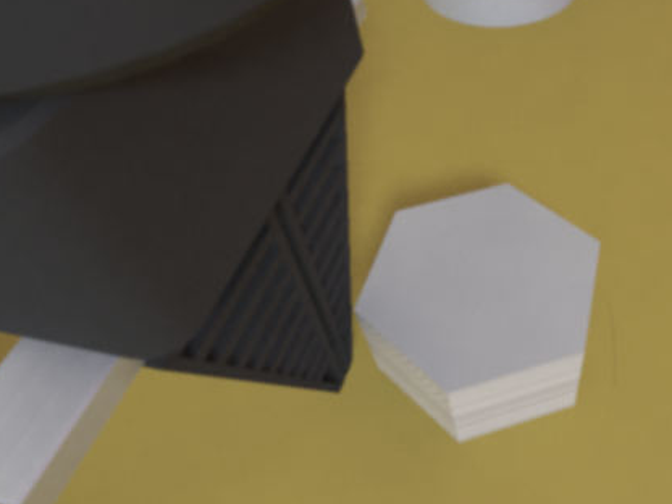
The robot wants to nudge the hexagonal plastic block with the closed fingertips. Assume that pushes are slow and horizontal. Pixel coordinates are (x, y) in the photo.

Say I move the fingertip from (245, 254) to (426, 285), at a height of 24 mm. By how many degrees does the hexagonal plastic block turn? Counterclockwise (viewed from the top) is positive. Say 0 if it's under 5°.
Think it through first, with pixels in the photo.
In the photo, it goes mostly right.
The center of mass is at (484, 307). Projected to the push's height, it's at (483, 295).
The push's line passes through the center of mass.
Pushing right, through the center of mass, slides it with almost no turn.
Answer: 0
